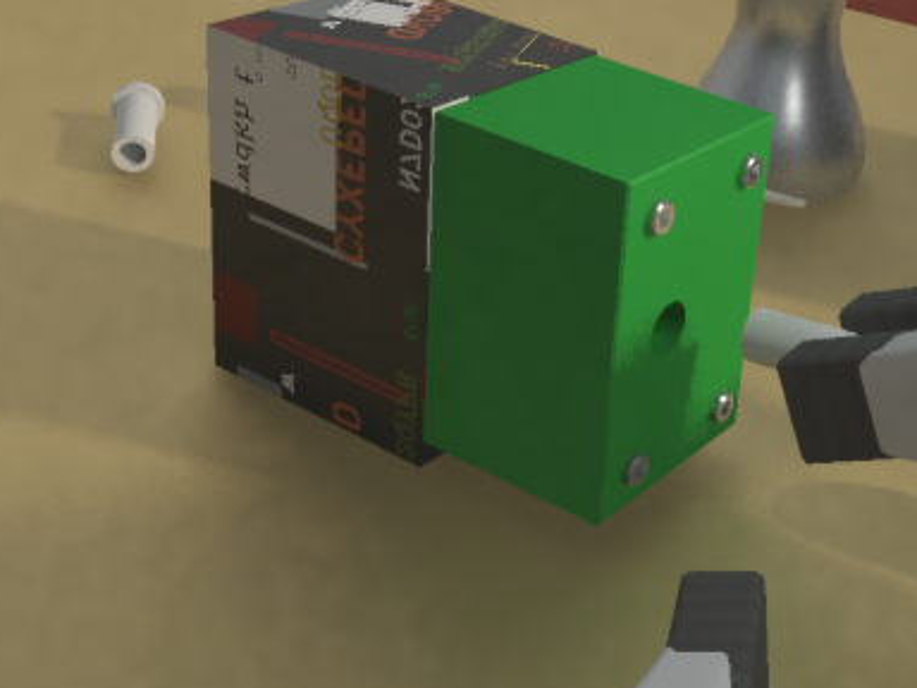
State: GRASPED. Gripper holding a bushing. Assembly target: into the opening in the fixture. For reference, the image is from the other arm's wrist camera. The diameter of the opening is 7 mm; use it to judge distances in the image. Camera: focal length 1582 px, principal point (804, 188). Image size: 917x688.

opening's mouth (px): (668, 329)
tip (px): (756, 334)
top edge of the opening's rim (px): (679, 301)
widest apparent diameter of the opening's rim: 61 px
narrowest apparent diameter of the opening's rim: 28 px
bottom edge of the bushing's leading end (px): (748, 361)
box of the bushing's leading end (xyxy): [740, 307, 772, 361]
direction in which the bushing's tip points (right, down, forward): [-0.84, -0.19, 0.52]
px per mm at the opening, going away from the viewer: 4.1
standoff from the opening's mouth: 9.5 mm
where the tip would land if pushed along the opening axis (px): (688, 307)
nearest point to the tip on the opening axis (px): (737, 358)
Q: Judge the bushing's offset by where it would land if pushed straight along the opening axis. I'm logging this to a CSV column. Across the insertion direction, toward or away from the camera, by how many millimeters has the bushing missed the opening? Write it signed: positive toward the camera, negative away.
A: -2.5
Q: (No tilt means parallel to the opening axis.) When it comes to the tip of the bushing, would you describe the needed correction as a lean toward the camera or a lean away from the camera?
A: Toward
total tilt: 8 degrees
